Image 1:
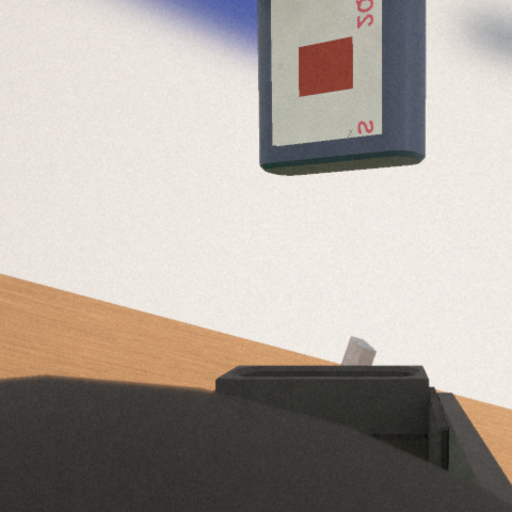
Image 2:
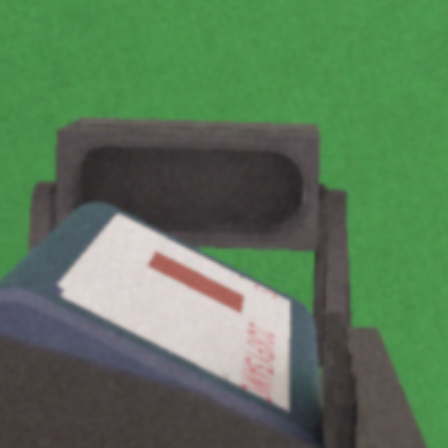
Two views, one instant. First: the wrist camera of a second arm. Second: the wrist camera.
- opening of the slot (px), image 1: x=326, y=371
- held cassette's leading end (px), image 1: x=339, y=166
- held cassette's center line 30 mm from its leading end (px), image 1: x=338, y=42
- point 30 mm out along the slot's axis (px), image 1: x=325, y=258
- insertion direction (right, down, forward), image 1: [0.00, 1.00, 0.07]
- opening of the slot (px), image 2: x=187, y=191
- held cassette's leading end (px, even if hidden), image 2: x=186, y=288
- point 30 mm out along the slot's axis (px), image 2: x=173, y=215
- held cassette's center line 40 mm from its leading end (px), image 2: x=161, y=357
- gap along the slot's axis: 0.052 m
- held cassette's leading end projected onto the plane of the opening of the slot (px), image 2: x=207, y=231
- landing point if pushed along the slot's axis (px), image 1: x=340, y=376
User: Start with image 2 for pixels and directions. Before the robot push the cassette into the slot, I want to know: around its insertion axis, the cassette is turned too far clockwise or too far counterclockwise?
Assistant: Too far clockwise
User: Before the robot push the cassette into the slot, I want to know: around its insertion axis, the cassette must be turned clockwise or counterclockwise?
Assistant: Counterclockwise
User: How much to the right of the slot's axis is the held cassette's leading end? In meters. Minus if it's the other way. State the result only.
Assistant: 0.004
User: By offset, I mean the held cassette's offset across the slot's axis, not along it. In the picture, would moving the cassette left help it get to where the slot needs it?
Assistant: Yes
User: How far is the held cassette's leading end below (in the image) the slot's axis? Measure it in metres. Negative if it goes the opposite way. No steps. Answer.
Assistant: 0.008
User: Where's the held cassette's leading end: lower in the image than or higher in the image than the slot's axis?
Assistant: lower
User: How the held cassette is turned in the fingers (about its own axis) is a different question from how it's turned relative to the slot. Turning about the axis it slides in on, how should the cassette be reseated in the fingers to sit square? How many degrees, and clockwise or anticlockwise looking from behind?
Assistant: 26 degrees anticlockwise
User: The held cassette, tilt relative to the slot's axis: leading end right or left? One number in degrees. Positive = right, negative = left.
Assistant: 0
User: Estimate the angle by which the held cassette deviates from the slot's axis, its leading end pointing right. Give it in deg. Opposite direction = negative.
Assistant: 0
